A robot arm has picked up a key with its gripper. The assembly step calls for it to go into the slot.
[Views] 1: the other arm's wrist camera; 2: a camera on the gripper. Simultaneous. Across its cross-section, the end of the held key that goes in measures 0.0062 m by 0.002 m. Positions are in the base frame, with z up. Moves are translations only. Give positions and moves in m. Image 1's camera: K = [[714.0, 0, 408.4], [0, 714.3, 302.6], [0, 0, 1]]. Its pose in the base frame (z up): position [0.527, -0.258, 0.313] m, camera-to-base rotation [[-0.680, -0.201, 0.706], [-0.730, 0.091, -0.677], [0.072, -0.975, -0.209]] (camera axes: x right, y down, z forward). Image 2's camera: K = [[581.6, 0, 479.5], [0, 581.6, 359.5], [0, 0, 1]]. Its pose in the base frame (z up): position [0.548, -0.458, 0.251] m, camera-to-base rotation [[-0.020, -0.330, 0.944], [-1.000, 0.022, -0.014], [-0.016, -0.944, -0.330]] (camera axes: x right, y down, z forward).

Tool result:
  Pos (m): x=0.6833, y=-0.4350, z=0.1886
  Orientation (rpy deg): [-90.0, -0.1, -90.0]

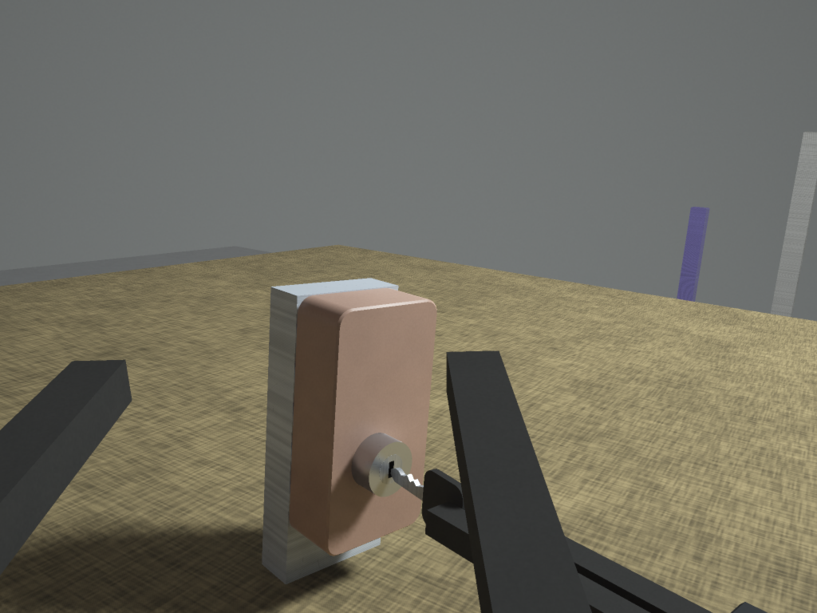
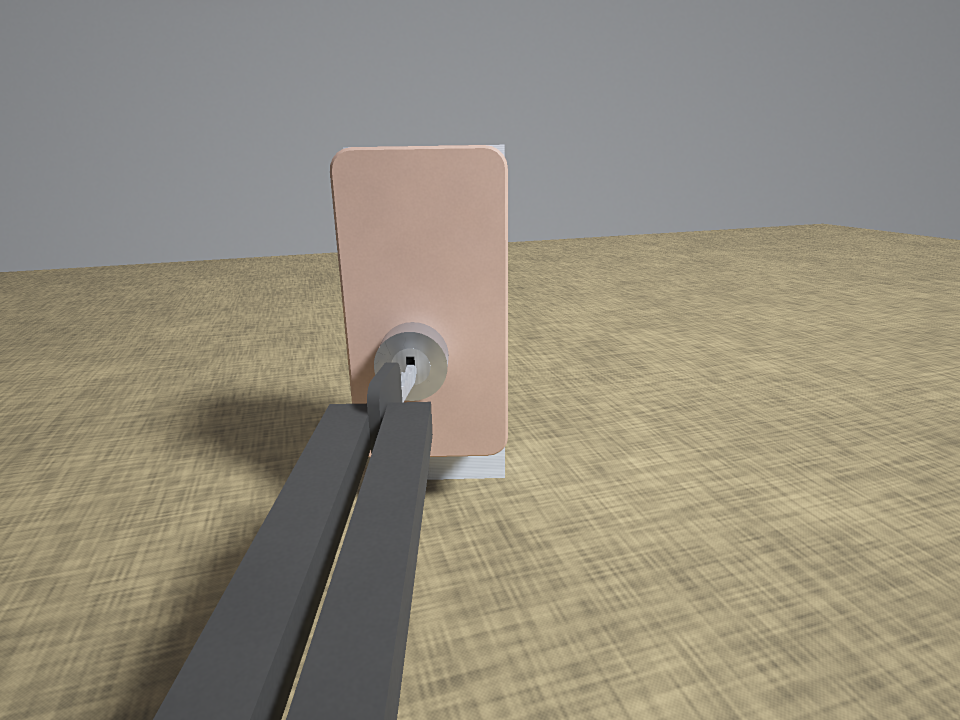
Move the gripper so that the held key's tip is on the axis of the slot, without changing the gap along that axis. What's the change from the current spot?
x=0.0000, y=0.0007, z=0.0008

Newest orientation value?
[-90.0, -0.1, -90.0]

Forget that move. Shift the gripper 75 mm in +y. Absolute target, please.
x=0.6833, y=-0.3600, z=0.1886
